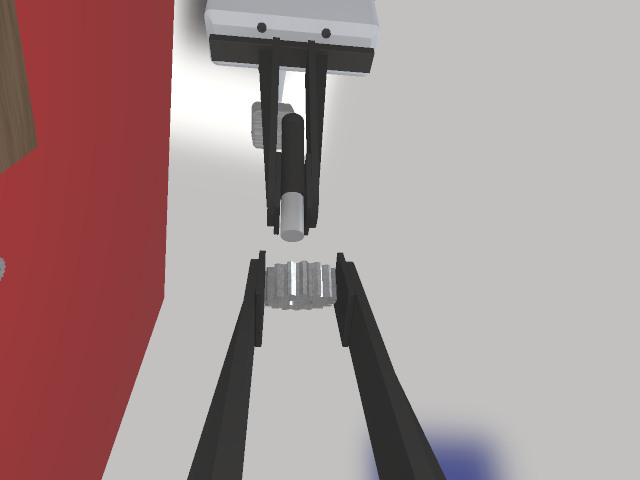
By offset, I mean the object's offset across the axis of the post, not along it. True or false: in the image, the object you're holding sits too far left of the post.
False

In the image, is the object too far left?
No

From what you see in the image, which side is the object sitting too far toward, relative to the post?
The right

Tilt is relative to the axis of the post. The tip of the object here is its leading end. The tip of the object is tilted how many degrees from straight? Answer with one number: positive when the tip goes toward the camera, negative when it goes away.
+9.0°

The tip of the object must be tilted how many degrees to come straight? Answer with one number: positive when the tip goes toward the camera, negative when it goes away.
-9.0°

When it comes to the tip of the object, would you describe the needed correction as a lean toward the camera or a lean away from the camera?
Away

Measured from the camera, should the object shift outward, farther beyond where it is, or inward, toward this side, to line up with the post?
Inward
